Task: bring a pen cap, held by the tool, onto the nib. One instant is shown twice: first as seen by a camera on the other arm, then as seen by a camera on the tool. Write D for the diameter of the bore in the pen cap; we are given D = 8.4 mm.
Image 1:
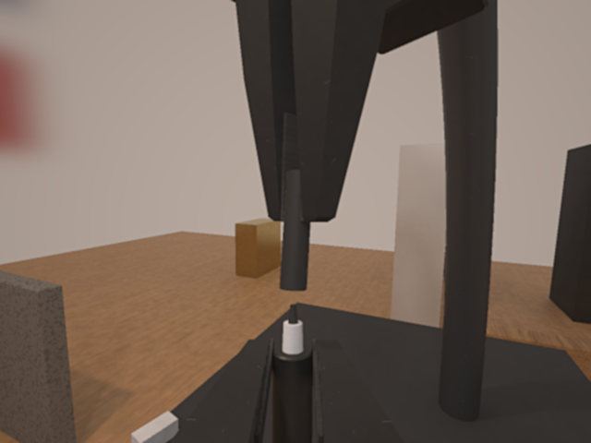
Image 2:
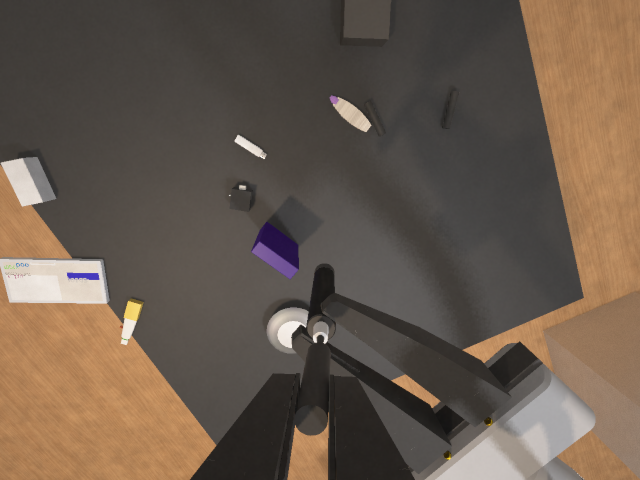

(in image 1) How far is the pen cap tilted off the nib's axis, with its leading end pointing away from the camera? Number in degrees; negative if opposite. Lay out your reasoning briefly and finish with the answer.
If it were straight, the pen cap would be seen about 77° from end-on
It's seen about 82° from end-on
Its rear end leans 82 - 77 = 5° further from the camera, so its leading end points nearer to the camera
Answer: -5

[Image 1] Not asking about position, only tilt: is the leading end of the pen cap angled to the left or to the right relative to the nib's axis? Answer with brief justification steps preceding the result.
Leading end at x=293, y=289
30 mm back along its center line: x=297, y=212
If it were straight, that would be at x=293, y=211
The difference has a component of 4.1 px to the right
At about 2.57 px/mm, that's 4.1 / 2.57 = 1.6 mm
Its rear end leans asin(1.6 / 30) = 3° that way, so its leading end points to the left
Answer: left

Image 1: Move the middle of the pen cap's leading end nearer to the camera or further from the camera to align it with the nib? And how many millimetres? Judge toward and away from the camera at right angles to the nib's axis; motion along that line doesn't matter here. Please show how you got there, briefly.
Image 1: leading end at x=293, y=289, nib at x=293, y=305
Image 2: leading end at x=319, y=353, nib at x=319, y=346
Let g be the gap along the axis, d the offset away from image 1's camera, and s the offset to the right in image 1
s ≈ -0.1 mm
In image 1 it looks 5.9 mm out along the axis: 0.96 g + 0.27 d = 5.9
In image 2 it looks -0.2 mm across the axis (right is positive): -0.79 d + 0.61 s = -0.2
Solving: g = 6.1 mm, d = 0.2 mm
Answer: 0.2 mm nearer
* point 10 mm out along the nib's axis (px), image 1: x=293, y=279
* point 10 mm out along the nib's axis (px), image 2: x=319, y=358
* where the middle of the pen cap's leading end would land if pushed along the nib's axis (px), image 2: x=319, y=345
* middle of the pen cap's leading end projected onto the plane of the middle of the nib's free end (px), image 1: x=292, y=304

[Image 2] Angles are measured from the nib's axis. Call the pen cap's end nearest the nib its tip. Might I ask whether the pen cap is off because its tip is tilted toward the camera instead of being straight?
No

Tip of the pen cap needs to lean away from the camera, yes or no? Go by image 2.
No
